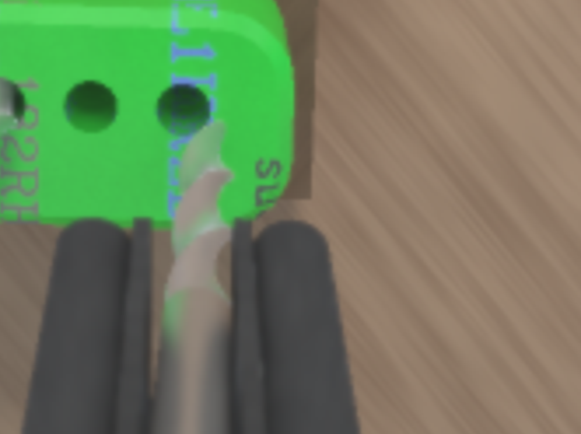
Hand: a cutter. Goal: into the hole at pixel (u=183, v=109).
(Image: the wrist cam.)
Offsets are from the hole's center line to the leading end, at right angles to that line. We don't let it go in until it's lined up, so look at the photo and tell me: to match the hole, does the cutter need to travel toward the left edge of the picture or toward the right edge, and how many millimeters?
Toward the left edge, 3.0 mm
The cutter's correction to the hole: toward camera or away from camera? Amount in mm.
Toward camera, 3.6 mm.
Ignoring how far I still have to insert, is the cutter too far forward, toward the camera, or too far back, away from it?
It's too far back.
